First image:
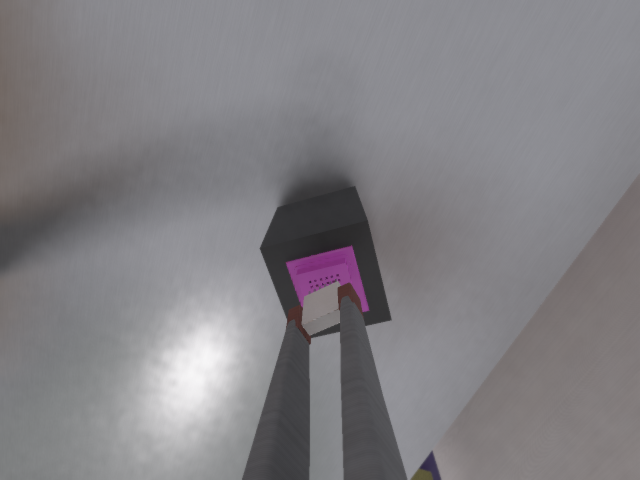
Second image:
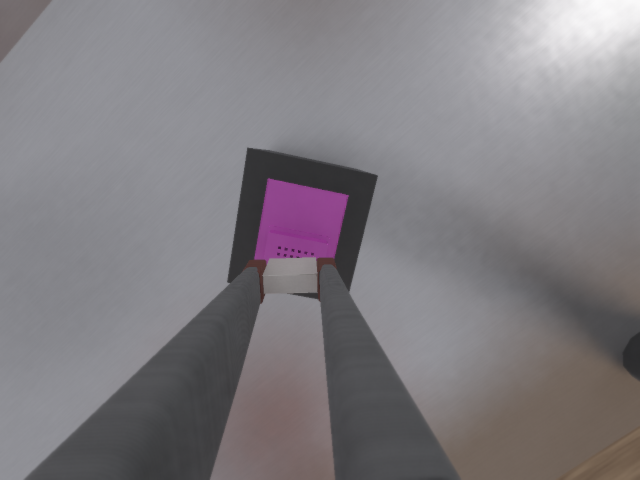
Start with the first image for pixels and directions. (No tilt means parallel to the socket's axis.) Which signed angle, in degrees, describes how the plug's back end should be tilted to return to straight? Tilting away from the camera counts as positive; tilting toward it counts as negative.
-2.1°
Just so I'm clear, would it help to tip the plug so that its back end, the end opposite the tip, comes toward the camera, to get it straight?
Yes
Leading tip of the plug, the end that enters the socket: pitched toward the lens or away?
Toward the lens
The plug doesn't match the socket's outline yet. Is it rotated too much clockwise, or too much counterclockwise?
It's rotated too much counterclockwise.
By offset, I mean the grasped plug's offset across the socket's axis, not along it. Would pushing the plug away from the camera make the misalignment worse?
No
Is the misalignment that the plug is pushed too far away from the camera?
No
